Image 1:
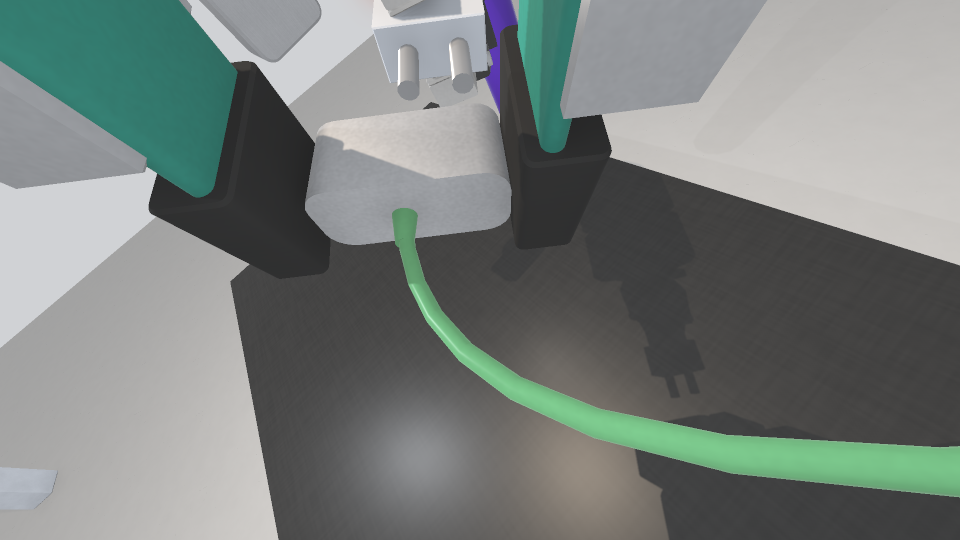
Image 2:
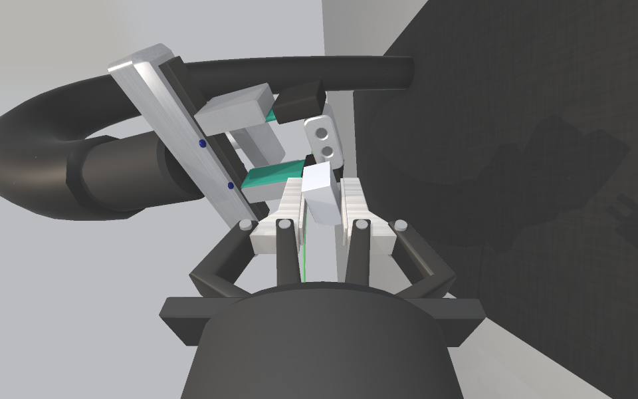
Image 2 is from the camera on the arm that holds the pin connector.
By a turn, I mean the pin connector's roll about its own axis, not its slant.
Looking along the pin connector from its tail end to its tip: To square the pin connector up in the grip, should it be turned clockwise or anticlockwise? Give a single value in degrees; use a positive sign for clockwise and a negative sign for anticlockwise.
16
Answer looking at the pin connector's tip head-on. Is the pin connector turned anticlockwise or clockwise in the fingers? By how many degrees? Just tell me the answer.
Clockwise, 16°
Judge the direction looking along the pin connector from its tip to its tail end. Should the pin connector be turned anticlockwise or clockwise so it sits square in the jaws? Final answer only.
Anticlockwise
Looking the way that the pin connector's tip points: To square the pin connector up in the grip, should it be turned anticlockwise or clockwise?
Clockwise
